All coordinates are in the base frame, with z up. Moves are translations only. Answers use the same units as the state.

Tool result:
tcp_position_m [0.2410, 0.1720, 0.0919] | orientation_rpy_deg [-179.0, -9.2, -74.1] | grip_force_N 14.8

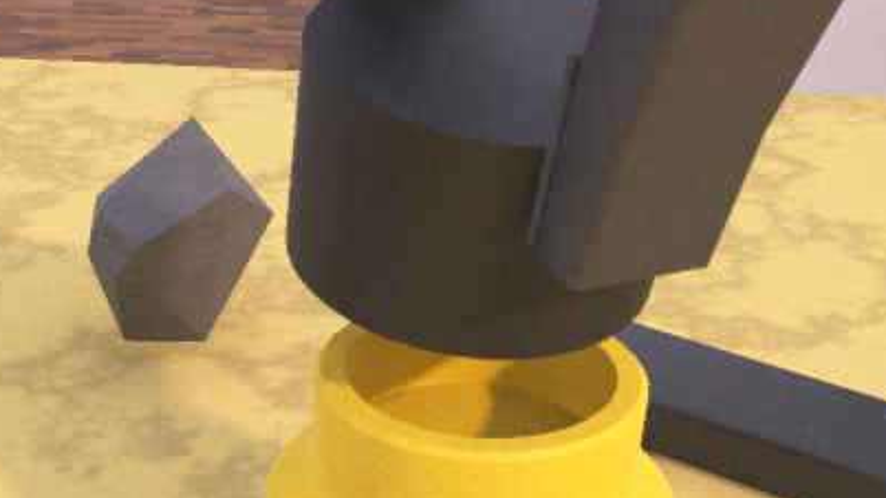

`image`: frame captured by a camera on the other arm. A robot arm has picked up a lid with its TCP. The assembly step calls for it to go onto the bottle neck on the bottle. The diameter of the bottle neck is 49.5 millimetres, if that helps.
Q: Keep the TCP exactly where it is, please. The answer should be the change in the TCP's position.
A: [0.0000, 0.0000, 0.0000]
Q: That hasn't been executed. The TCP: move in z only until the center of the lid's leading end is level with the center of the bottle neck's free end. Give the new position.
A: [0.2410, 0.1720, 0.0772]
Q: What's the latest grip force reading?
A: 14.8 N
